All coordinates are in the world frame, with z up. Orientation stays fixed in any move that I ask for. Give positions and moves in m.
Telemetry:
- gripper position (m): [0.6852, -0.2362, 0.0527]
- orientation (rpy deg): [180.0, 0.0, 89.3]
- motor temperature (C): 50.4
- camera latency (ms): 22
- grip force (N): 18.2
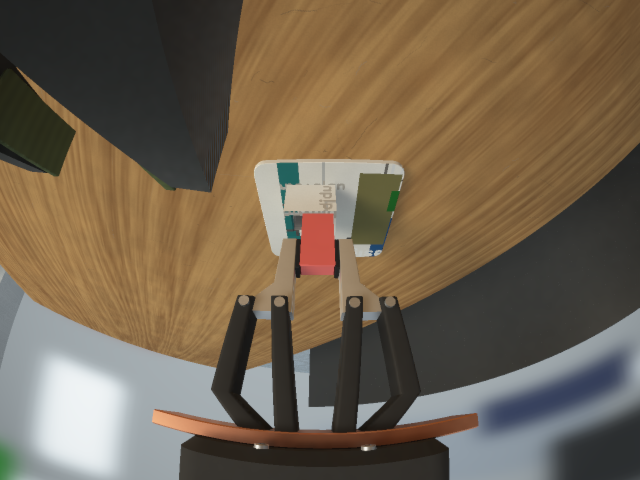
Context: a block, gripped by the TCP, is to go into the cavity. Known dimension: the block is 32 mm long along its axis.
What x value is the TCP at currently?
0.6852 m
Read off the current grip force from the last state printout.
18.2 N
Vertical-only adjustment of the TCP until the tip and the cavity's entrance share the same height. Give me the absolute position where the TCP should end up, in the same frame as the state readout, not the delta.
[0.6852, -0.2362, 0.0434]
